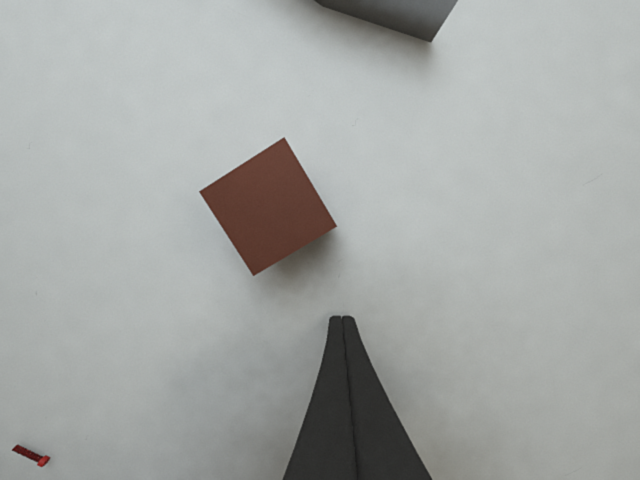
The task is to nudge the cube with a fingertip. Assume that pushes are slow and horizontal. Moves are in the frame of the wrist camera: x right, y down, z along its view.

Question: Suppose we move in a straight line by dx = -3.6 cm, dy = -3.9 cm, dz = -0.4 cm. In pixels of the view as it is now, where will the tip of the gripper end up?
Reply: [269, 242]

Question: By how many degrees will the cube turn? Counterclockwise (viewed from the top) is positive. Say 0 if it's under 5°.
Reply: -20

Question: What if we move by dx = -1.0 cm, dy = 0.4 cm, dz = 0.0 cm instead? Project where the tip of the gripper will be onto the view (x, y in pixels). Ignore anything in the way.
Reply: [321, 326]
